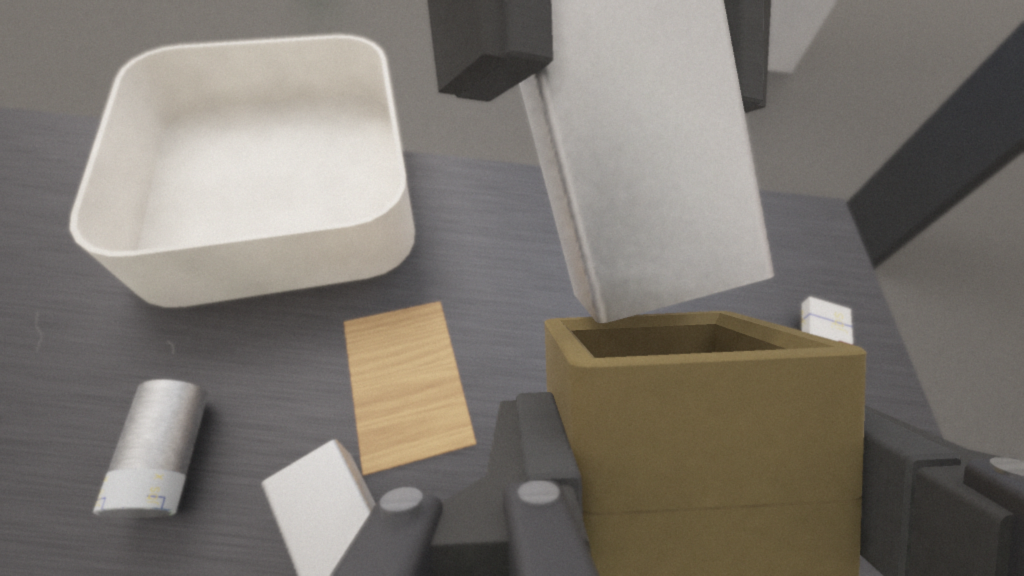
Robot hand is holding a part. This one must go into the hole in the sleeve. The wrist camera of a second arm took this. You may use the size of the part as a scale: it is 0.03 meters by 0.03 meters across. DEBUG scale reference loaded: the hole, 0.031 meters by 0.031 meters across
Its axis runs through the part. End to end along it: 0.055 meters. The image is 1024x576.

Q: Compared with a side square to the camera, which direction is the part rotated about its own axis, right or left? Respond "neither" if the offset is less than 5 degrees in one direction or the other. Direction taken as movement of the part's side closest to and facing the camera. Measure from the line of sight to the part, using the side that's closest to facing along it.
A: right
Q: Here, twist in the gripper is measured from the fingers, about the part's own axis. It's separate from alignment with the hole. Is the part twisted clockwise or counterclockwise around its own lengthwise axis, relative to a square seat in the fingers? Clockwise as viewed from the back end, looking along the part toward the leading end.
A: clockwise
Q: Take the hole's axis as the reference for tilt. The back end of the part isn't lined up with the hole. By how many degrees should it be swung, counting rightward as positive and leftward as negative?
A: +11°
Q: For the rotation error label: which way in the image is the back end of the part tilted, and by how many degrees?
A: Left, 11°
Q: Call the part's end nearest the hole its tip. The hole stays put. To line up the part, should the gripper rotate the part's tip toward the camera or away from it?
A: Rotate the tip 8° toward the camera.
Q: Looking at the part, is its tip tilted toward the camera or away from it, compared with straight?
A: away
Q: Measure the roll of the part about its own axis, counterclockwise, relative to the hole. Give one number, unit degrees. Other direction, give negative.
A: -2
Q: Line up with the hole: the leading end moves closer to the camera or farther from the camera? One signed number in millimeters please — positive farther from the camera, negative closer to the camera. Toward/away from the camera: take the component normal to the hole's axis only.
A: -7
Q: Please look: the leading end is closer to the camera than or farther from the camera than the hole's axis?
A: farther
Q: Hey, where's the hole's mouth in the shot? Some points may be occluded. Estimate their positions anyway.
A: (669, 330)
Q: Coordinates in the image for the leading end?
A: (658, 285)
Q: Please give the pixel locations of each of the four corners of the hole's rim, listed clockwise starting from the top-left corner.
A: (570, 321), (715, 314), (812, 344), (603, 354)
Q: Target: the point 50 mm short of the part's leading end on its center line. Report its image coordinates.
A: (596, 15)
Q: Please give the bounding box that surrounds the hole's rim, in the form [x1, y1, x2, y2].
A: [570, 314, 812, 354]
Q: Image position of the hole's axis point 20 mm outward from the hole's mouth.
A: (668, 218)
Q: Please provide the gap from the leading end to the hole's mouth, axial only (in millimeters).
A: 8 mm
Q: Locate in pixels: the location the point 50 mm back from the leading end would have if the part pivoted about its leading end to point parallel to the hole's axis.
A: (655, 14)
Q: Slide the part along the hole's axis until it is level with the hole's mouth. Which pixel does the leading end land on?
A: (659, 324)
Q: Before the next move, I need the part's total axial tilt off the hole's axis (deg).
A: 14 degrees
